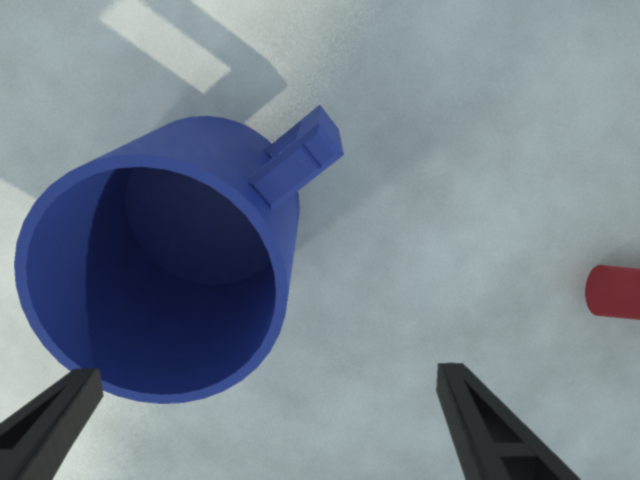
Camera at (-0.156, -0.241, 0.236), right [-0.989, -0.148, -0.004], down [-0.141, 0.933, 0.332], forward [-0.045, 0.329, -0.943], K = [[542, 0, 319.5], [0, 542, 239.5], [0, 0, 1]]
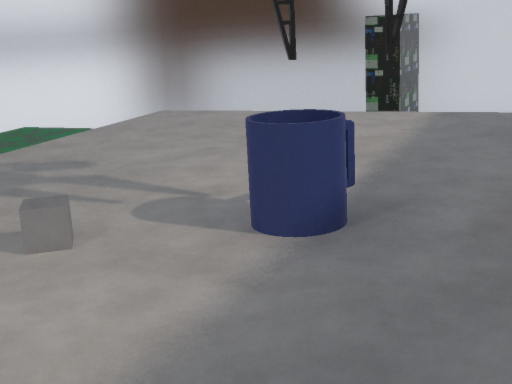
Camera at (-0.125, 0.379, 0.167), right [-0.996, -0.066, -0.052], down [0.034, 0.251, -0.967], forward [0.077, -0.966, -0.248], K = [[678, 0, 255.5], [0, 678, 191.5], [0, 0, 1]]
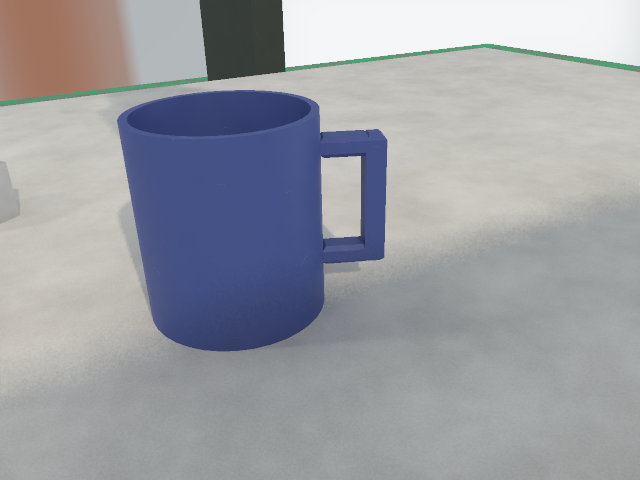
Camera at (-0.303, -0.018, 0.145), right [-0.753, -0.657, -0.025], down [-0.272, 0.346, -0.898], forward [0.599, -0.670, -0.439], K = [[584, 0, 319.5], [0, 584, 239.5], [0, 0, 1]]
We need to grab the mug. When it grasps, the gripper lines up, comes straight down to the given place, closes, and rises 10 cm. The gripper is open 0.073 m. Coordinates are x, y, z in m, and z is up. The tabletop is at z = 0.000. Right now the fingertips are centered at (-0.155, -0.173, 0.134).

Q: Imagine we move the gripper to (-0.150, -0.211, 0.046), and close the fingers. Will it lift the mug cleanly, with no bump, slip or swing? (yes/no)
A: no
